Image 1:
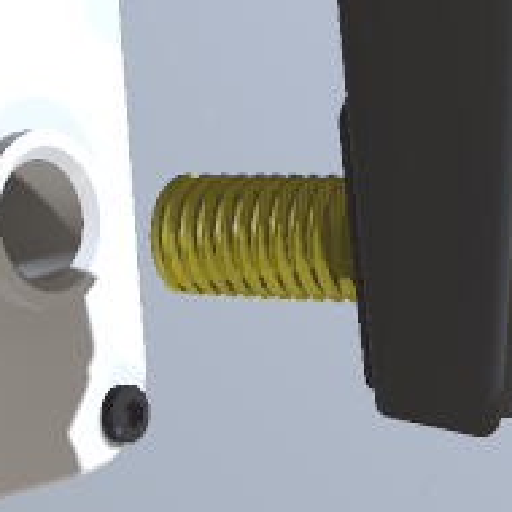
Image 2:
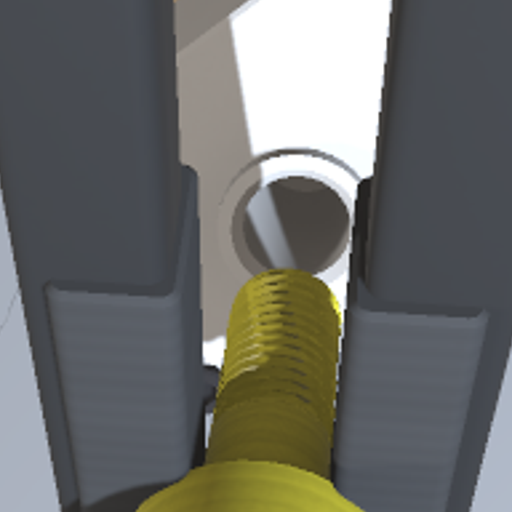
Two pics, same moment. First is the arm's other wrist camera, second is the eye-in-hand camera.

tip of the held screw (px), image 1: [181, 233]
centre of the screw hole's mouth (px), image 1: [51, 219]
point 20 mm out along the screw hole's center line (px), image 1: [214, 208]
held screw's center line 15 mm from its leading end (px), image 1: [318, 237]
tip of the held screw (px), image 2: [286, 313]
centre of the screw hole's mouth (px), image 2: [296, 232]
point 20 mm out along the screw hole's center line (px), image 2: [286, 309]
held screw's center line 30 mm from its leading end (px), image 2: [264, 491]
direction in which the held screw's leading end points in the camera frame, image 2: [0.10, -0.65, 0.75]
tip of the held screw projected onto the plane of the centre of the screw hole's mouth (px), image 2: [293, 259]
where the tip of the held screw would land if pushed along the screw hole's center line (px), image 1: [70, 240]

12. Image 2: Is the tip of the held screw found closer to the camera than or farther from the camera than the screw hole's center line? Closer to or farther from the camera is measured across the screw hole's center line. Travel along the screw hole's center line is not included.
farther

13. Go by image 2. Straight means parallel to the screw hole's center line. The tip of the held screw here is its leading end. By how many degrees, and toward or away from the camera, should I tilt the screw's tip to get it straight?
6 degrees, away from the camera.

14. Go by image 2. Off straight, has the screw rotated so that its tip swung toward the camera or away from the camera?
Toward the camera

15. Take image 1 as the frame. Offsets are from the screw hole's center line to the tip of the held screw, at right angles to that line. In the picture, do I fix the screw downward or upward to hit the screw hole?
Fix it upward in the picture.
